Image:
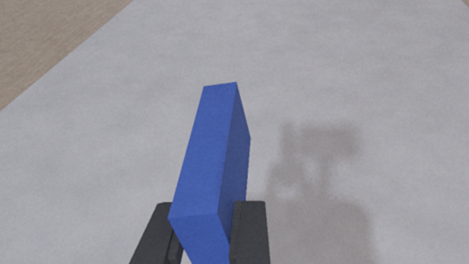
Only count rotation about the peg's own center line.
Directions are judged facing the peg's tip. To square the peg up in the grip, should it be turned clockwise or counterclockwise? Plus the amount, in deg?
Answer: counterclockwise, 8°
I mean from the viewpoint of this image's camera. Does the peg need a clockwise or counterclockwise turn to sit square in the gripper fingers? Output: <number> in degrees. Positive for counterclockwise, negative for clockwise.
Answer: -8
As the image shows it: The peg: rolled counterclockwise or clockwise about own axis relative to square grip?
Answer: counterclockwise
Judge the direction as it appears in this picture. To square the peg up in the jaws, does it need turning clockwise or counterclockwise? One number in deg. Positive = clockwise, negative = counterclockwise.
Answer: 8
